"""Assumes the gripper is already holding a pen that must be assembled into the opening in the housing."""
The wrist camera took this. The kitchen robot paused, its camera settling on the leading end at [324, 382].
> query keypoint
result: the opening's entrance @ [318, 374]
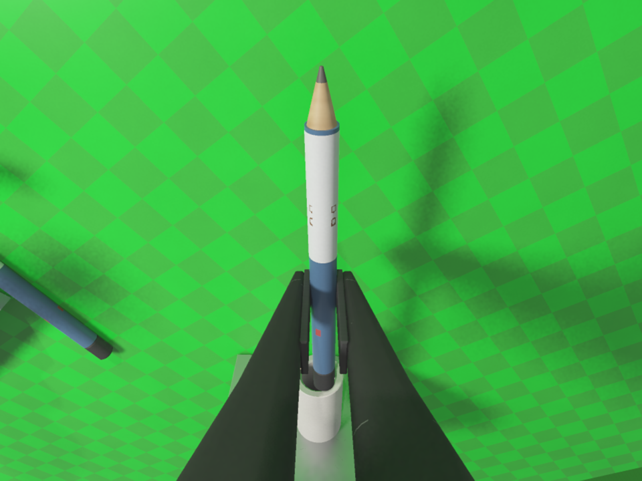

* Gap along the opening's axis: 3.0 mm
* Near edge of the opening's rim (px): [318, 389]
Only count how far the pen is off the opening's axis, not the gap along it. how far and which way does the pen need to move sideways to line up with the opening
2.7 mm left
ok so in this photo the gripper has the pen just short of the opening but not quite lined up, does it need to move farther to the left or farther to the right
farther to the left
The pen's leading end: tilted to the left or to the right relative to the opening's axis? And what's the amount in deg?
Right, 0.4°
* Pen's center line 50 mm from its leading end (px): [323, 308]
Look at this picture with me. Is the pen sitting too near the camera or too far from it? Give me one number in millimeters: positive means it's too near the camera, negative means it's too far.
+6.4 mm
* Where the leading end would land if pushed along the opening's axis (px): [324, 386]
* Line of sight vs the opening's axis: 33.8°
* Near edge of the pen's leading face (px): [324, 390]
